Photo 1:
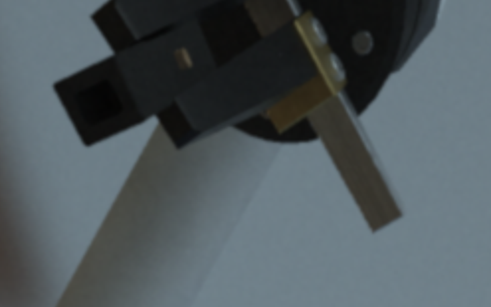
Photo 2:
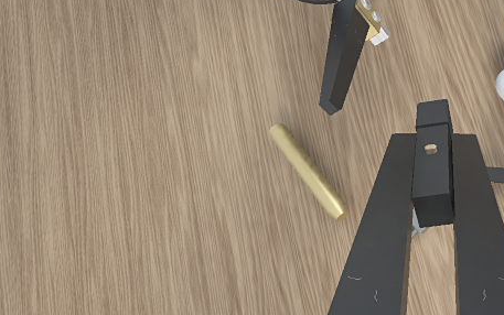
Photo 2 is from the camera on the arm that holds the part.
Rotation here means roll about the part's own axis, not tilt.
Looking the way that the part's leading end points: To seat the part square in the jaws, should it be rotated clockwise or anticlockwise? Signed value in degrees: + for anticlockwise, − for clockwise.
-10
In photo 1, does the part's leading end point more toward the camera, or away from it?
Toward
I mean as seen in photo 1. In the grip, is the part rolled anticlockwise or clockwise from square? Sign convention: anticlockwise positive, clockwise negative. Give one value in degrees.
-10
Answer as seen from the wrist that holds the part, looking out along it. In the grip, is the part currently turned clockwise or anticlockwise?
Anticlockwise
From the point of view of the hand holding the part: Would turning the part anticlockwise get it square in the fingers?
No
